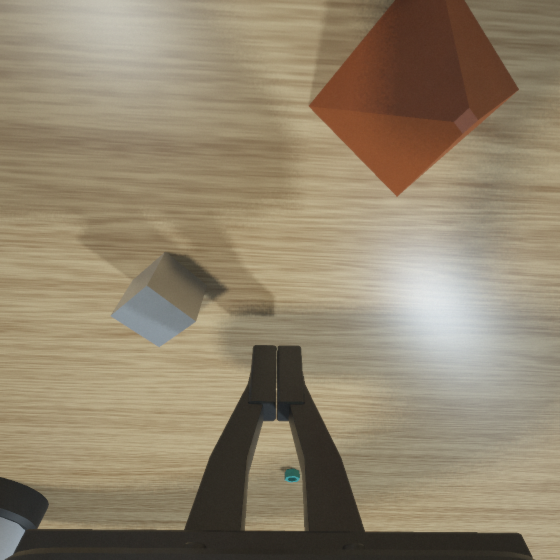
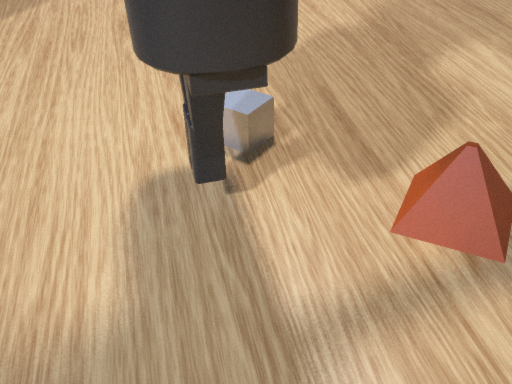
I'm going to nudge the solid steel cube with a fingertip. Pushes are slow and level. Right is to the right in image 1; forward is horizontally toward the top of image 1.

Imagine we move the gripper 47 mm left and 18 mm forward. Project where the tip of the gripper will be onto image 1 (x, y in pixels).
(150, 322)

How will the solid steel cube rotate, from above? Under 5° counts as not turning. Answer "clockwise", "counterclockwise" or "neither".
clockwise
